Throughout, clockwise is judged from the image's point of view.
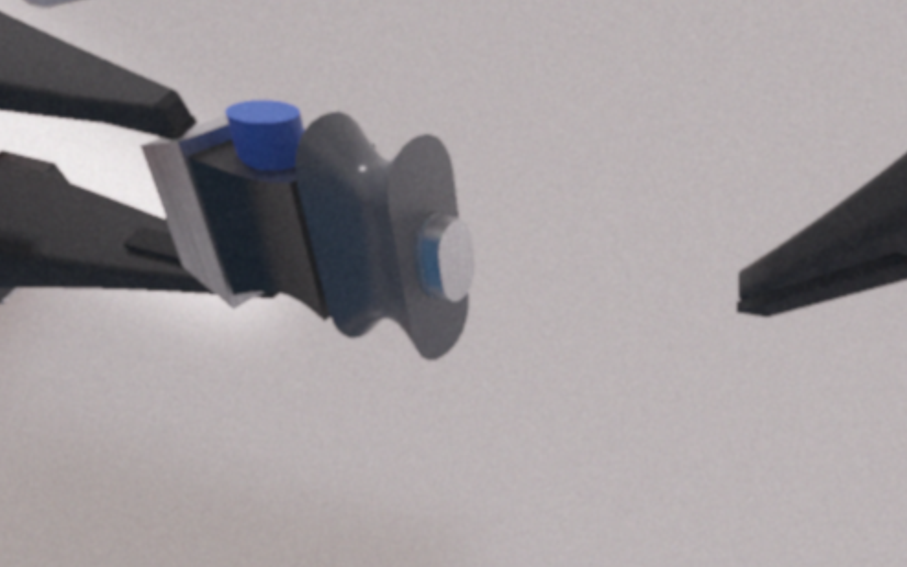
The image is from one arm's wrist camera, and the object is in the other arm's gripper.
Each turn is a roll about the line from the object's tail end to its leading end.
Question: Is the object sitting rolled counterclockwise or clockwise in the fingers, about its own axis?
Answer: Clockwise
